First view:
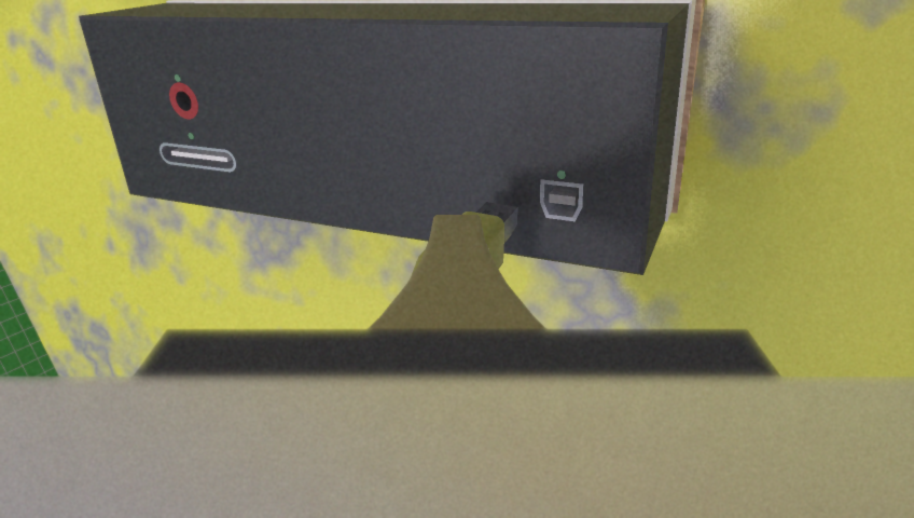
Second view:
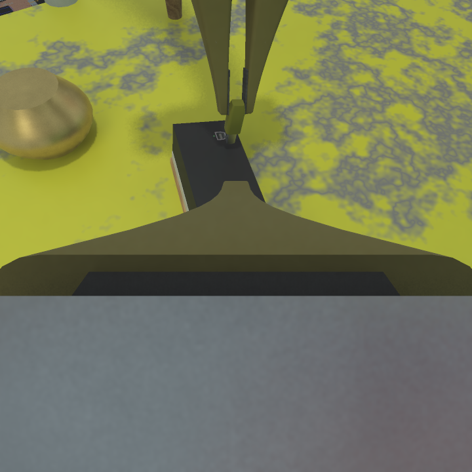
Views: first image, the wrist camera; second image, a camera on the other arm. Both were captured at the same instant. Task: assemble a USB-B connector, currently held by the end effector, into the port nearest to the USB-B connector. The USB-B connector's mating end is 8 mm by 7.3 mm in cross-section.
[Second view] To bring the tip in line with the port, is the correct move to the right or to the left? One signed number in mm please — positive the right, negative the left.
-8.7

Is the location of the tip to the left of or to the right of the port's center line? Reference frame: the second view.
right

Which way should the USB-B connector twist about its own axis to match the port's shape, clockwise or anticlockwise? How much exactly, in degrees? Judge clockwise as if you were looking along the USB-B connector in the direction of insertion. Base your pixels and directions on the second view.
anticlockwise, 2 degrees

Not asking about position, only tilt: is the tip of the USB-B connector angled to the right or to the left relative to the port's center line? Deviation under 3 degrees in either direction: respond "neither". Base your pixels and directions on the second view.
neither

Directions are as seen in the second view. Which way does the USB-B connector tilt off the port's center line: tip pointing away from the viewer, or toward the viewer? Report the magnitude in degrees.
0 degrees

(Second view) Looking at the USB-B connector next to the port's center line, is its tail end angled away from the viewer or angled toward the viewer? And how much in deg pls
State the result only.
0 degrees

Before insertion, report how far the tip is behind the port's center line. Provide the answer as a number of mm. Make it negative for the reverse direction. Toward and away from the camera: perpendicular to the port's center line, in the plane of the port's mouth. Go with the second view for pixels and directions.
-10.3

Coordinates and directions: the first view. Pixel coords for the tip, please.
(501, 218)

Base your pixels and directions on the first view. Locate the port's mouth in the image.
(561, 200)

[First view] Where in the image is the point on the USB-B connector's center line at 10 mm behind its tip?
(486, 235)

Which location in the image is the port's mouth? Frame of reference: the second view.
(221, 135)

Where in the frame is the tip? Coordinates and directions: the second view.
(229, 141)

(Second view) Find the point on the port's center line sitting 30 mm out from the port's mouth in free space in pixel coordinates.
(225, 108)

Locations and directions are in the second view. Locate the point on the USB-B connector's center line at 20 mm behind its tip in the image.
(233, 122)

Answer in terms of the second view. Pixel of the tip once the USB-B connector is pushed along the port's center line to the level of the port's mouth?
(229, 145)

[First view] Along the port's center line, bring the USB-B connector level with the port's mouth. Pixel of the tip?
(509, 209)

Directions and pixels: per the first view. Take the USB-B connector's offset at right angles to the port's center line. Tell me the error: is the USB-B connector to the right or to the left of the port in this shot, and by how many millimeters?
To the left, 12.7 millimeters

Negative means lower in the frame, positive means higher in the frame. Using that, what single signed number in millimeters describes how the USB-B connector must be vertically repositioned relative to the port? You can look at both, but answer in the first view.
+4.5 mm

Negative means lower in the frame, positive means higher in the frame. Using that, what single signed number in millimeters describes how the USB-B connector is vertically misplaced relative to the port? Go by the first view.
-4.5 mm
